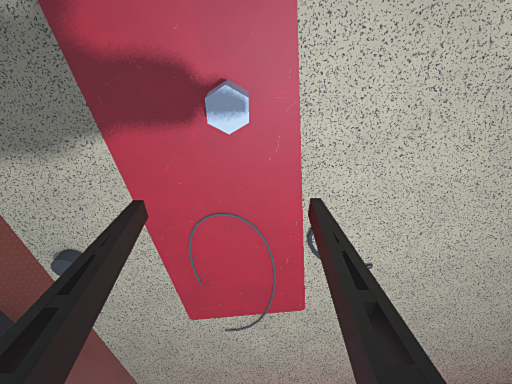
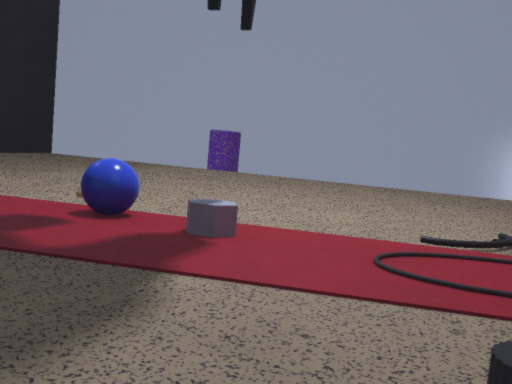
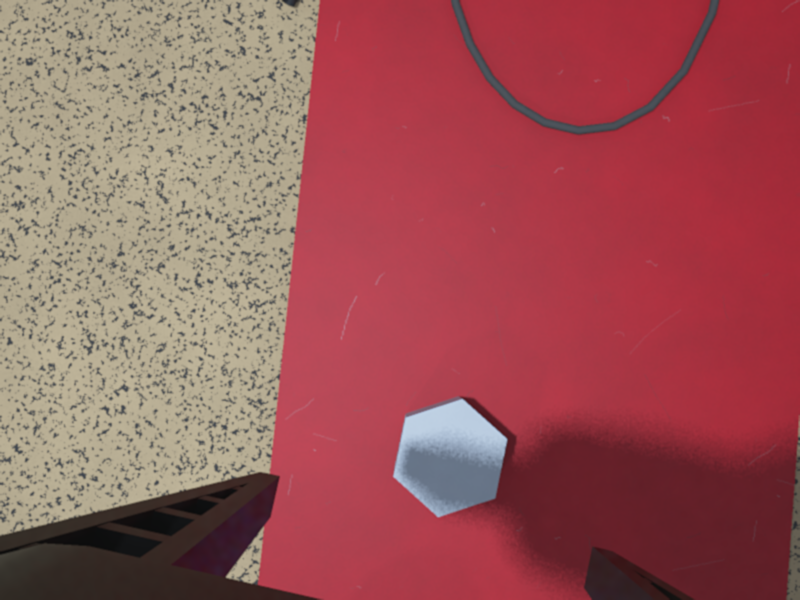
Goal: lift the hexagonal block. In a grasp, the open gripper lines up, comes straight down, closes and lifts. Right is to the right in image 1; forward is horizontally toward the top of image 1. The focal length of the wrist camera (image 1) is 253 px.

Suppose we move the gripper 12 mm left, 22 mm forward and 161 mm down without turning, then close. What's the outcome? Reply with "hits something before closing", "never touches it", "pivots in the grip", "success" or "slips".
slips

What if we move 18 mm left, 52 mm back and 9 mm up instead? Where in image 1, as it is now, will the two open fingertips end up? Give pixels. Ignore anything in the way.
(127, 305) and (263, 303)

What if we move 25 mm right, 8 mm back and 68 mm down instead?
(223, 155) and (324, 154)
